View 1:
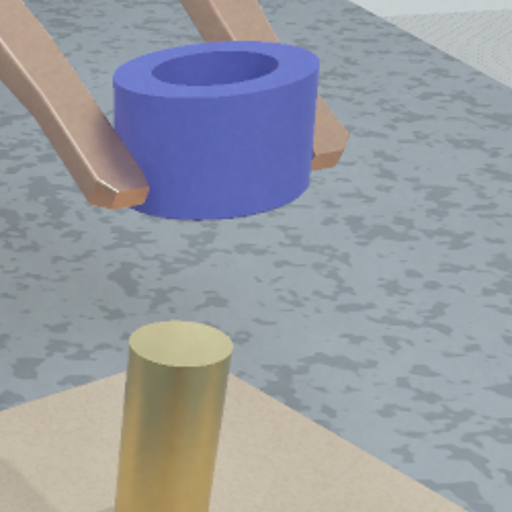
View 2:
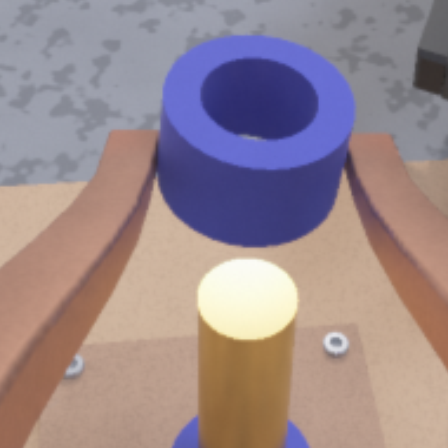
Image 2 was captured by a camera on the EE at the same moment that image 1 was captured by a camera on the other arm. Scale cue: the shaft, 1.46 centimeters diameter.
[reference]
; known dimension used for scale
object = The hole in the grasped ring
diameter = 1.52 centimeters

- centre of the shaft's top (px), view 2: (247, 297)
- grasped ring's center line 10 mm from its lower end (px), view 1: (213, 106)
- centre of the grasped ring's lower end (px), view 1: (210, 186)
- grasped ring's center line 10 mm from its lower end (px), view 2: (255, 123)
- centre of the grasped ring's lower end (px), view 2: (247, 176)
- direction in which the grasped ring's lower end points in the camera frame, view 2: [-0.11, 0.80, 0.60]
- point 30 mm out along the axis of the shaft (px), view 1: (206, 127)
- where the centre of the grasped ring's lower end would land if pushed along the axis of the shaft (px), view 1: (190, 346)
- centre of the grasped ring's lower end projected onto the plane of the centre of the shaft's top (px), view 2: (243, 288)
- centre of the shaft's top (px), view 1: (180, 343)

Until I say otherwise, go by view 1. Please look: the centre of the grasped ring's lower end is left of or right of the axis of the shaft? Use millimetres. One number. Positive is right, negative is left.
+1.4

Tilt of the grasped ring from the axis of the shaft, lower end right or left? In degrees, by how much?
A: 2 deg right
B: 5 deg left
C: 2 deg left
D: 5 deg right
D
